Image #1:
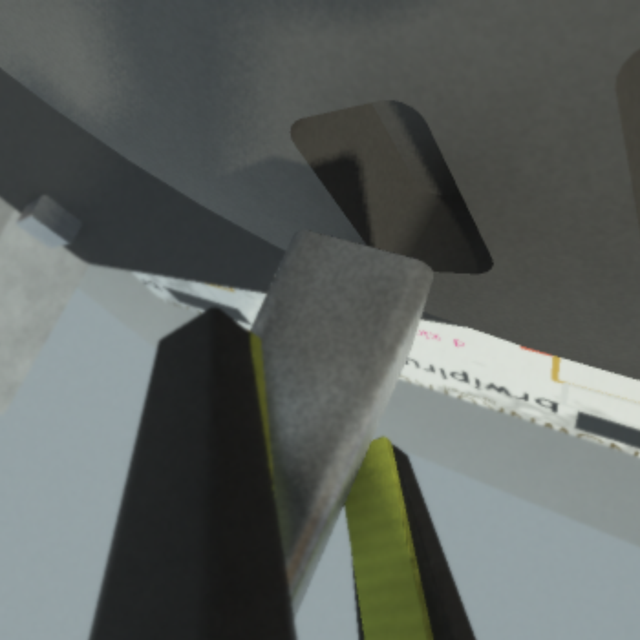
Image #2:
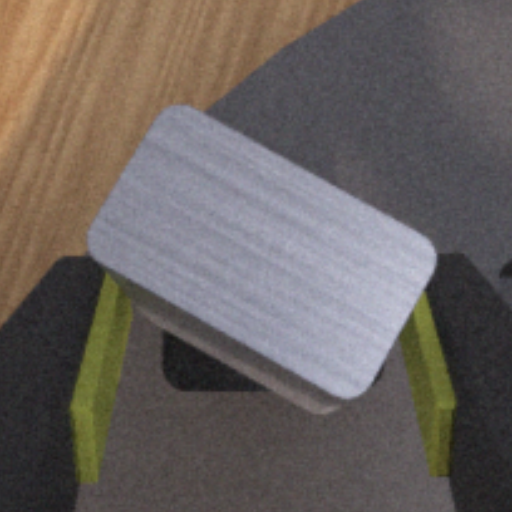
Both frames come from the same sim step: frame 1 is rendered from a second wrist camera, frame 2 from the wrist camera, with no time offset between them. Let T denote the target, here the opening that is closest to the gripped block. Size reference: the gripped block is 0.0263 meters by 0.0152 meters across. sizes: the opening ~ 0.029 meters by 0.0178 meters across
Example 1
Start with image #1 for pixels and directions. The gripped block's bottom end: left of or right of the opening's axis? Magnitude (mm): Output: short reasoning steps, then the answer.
Leading end at (359, 299), opening at (394, 202)
Gap along the axis ≈ 12.6 mm
Pushed straight in, it lands at (407, 212)
Its miss has a component of 15.8 px right
Scale that way ≈ 8.12 px/mm
Offset = 15.8 / 8.12 = 1.9 mm
Final answer: Right, 1.9 mm
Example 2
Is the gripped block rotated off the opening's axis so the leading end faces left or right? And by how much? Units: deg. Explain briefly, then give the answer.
Leading end at (359, 299)
20 mm back along its center line: (294, 446)
If it were straight, that would be at (282, 440)
The difference has a component of 13.4 px right
At about 8.28 px/mm, that's 13.4 / 8.28 = 1.6 mm
Its back end leans asin(1.6 / 20) = 5° that way, so its leading end points left
Final answer: Left, 5°
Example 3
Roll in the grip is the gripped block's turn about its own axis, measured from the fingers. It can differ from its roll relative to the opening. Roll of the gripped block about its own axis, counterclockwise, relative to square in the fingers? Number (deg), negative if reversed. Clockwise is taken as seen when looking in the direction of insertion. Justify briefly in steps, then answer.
Across its leading end, its midline runs from (302, 282) to (420, 318)
Square in the fingers, that would run from (312, 298) to (415, 302)
So it's rolled about 30° clockwise
Final answer: -30
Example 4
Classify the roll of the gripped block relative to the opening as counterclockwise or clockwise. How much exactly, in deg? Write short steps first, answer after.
Across its leading end, its midline runs from (302, 282) to (420, 318)
Matched to the opening, that would run from (312, 298) to (415, 302)
So it's rolled about 30° clockwise
Final answer: Clockwise, 30°
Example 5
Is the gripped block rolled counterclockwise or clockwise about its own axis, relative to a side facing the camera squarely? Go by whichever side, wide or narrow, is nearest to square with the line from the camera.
Counterclockwise
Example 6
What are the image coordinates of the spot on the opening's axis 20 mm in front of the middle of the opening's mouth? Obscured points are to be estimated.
(317, 342)
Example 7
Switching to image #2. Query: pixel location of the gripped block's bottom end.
(262, 311)
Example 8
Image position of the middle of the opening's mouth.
(273, 323)
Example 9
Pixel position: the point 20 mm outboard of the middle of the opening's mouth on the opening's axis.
(282, 291)
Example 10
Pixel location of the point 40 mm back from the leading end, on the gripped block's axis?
(262, 256)
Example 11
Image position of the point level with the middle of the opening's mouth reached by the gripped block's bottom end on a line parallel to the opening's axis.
(258, 329)
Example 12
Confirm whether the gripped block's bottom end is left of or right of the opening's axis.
Left
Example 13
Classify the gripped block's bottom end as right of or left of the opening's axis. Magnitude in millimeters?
Left, 1.9 mm
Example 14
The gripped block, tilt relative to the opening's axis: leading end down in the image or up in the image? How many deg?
Up, 4°
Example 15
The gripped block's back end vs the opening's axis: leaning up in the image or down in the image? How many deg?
Down, 4°
